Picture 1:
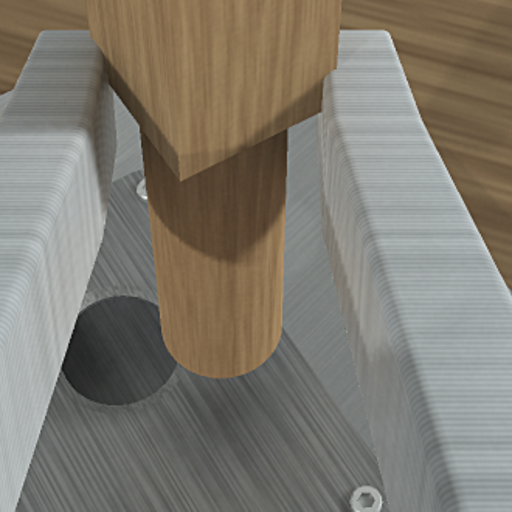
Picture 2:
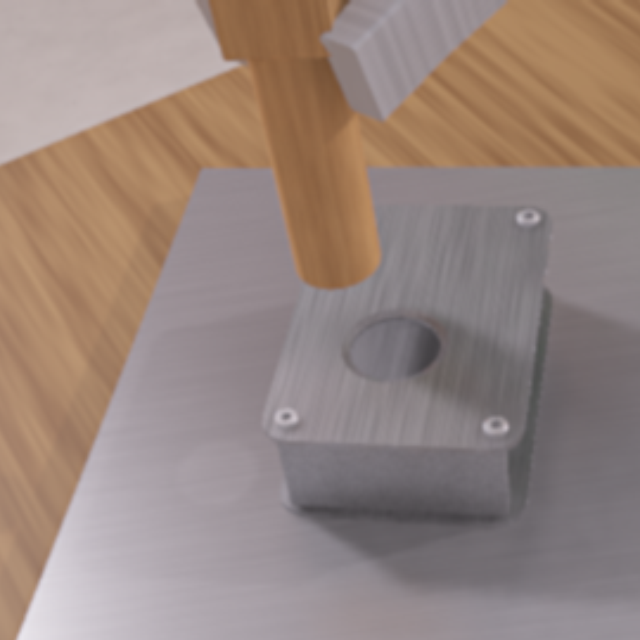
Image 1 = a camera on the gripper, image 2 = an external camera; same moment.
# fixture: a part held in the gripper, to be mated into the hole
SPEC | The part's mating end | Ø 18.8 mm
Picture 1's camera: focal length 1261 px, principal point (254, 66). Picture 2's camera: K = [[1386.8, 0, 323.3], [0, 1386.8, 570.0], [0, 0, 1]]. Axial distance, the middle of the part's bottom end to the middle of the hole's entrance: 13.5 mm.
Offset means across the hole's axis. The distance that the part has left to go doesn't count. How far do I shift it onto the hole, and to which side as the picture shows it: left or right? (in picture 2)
9.5 mm to the right
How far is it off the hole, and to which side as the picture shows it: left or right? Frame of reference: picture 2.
9.5 mm to the left
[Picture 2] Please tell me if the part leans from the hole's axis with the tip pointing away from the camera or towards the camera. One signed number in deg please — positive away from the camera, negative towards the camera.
+2
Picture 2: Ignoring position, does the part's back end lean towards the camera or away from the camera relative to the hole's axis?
towards
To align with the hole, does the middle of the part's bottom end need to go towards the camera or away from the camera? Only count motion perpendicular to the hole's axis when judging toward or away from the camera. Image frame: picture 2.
towards
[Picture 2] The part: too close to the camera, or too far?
Too far
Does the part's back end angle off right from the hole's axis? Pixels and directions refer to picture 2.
no
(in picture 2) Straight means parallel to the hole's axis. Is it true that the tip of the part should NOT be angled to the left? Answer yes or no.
no
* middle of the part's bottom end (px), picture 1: (221, 323)
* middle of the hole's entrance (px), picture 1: (119, 346)
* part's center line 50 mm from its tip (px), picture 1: (213, 119)
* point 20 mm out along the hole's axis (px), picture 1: (108, 286)
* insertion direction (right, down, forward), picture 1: [0.00, 0.64, 0.77]
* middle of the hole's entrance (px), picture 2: (394, 344)
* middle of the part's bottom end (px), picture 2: (338, 260)
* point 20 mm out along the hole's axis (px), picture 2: (385, 272)
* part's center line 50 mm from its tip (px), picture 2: (296, 55)
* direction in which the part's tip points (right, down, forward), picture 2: [0.16, 0.59, 0.79]
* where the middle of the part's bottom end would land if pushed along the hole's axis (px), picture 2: (345, 308)
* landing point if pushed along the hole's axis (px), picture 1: (223, 362)
